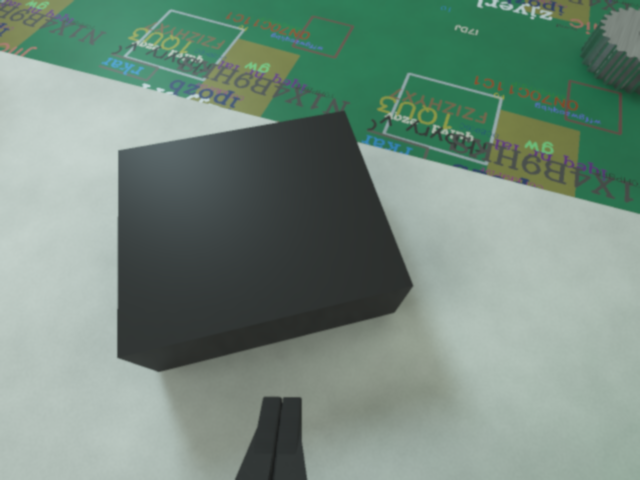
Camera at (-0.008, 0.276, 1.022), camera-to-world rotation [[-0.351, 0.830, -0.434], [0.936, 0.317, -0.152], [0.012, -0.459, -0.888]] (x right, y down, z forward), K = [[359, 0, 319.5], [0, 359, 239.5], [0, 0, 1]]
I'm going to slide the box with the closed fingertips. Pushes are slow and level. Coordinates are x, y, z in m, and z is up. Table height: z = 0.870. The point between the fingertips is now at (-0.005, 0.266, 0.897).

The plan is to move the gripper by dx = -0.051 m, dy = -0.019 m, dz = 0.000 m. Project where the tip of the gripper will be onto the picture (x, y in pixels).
(289, 259)

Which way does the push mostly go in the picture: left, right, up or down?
up

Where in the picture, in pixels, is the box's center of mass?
(258, 232)

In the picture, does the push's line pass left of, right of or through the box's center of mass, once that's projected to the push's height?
Right of it

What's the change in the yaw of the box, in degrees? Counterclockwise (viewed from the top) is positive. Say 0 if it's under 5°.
9
